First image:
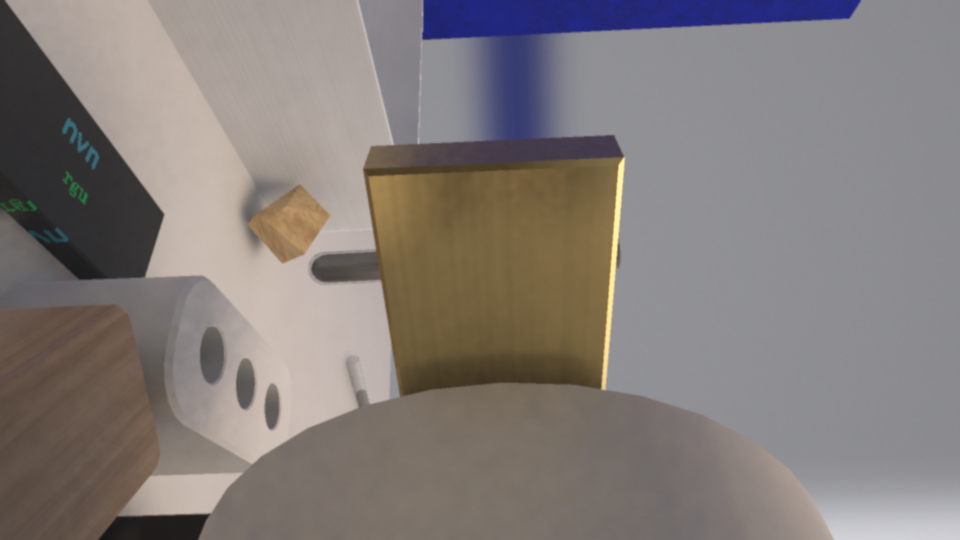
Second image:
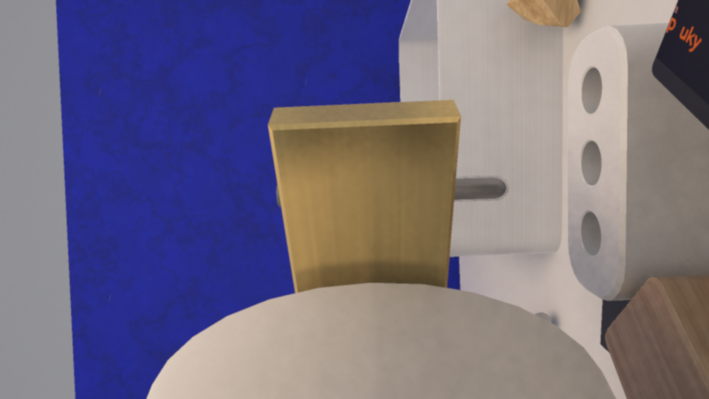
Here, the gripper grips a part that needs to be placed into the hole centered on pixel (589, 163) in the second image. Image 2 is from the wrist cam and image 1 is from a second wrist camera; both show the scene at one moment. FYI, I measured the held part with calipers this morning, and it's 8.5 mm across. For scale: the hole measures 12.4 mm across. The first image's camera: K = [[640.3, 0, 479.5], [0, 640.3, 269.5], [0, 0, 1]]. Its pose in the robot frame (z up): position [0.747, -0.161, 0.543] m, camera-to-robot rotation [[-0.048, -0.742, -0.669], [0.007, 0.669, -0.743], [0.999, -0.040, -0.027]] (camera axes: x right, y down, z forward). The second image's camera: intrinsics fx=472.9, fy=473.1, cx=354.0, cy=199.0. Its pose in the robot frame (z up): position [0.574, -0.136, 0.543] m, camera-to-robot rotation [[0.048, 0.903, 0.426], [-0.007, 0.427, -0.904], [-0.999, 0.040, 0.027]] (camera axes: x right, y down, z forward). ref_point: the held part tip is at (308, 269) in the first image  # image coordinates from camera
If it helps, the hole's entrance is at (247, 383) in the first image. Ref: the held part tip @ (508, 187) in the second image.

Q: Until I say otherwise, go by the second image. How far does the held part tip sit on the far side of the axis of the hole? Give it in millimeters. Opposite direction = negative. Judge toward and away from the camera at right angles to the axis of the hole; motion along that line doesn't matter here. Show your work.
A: The second image: tip at (508, 187), hole at (589, 163)
The first image: tip at (308, 269), hole at (247, 383)
Let g be the gap along the axis, d the offset away from the second image's camera, and s the offset downward in the second image
s ≈ 6.4 mm
In the second image it looks 24.8 mm out along the axis: 0.91 g + 0.42 d - 0.01 s = 24.8
In the first image it looks -27.8 mm across the axis (down is positive): -0.96 d - 0.26 s = -27.8
Solving: g = 14.8 mm, d = 27.2 mm
Answer: 27.2
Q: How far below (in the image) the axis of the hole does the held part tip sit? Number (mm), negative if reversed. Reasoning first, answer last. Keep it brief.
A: Tip at (508, 187), hole at (589, 163)
Gap along the axis ≈ 14.8 mm
Pushed straight in, it lands at (552, 185)
Its miss has a component of 20.8 px toward the bottom of the picture
Scale that way ≈ 3.25 px/mm
Offset = 20.8 / 3.25 = 6.4 mm
Answer: 6.4
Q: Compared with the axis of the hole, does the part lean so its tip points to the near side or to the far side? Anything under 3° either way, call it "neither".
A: neither
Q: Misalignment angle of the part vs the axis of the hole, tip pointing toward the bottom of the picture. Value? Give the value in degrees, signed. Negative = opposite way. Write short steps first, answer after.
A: Tip at (508, 187)
50 mm back along its center line: (359, 191)
If it were straight, that would be at (359, 193)
The difference has a component of 1.7 px toward the top of the picture
At about 2.93 px/mm, that's 1.7 / 2.93 = 0.6 mm
Its back end leans asin(0.6 / 50) = 1° that way, so its tip points toward the bottom of the picture
Answer: 1
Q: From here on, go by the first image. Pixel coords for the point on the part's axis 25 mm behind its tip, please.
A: (407, 264)
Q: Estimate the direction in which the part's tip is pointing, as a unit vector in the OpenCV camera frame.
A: [-1.00, 0.05, 0.01]
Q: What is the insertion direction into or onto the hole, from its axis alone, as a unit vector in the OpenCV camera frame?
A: [-1.00, 0.04, 0.03]
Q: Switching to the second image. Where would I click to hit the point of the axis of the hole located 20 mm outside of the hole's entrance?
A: (517, 166)
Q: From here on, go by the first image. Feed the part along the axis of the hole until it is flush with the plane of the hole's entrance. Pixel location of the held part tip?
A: (251, 271)
